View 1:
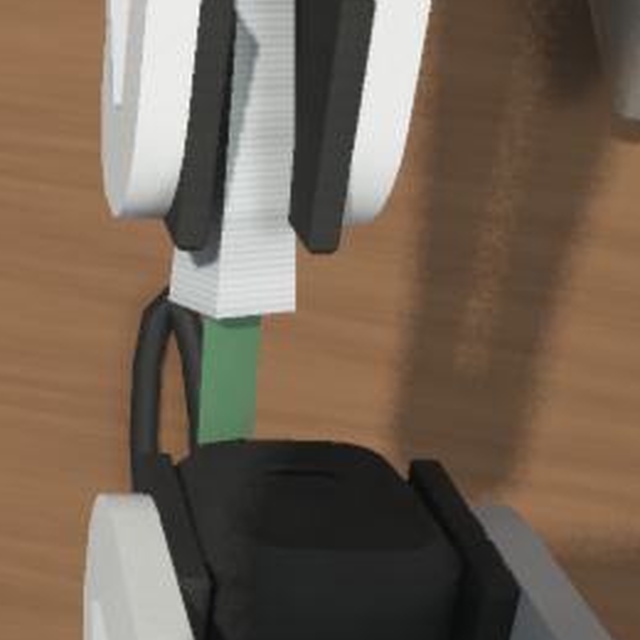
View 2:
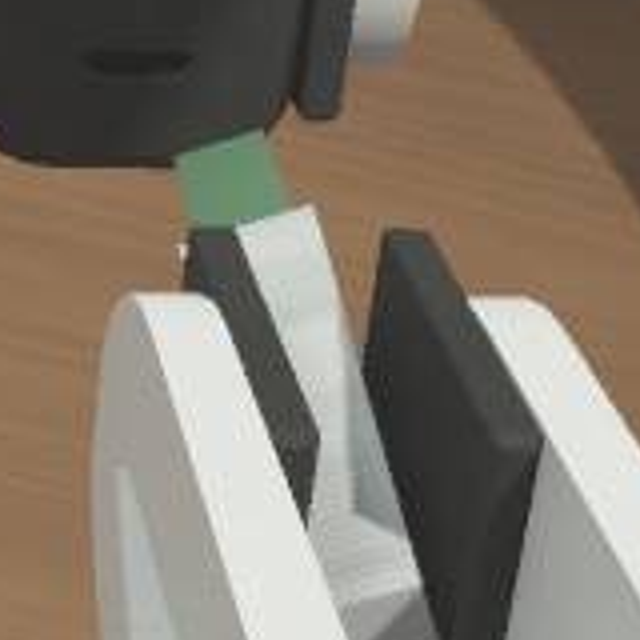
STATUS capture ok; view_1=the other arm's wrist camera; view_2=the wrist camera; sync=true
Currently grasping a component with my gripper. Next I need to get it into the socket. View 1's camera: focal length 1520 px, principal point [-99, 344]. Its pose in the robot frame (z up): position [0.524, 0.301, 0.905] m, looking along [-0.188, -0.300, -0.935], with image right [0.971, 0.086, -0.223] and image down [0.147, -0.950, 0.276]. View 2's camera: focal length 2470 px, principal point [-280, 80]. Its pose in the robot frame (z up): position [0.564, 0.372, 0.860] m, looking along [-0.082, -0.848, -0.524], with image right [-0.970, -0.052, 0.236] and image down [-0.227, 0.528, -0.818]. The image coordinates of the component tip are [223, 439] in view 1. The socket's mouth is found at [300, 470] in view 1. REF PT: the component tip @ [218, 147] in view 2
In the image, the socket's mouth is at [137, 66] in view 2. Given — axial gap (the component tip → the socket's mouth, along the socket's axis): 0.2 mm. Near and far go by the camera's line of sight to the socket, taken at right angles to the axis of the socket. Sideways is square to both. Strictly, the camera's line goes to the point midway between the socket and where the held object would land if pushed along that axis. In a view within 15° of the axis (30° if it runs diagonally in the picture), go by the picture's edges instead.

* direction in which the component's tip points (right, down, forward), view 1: [0.00, 0.97, 0.25]
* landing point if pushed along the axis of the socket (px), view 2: [217, 145]
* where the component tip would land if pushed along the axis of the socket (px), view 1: [223, 441]
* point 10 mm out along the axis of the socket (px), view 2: [170, 163]
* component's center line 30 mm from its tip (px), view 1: [246, 32]

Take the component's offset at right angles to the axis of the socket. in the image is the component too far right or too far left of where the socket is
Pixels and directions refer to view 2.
too far right

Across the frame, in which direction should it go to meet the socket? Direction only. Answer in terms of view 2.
left

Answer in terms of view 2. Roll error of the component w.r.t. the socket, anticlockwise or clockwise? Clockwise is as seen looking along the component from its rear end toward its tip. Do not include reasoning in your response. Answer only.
anticlockwise

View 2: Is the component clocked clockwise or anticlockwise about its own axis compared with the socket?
anticlockwise

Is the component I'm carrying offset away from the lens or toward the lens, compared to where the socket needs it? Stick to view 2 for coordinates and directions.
It's offset away from the lens.

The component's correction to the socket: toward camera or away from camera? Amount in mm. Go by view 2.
Toward camera, 6 mm.

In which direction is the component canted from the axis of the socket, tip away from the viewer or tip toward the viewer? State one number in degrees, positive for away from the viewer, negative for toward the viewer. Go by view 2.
-7

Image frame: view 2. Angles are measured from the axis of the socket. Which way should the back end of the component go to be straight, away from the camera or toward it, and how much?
Toward the camera, 7 degrees.
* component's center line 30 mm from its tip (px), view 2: [357, 562]
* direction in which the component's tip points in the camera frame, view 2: [-0.03, -0.57, 0.82]
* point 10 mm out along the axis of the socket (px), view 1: [318, 342]
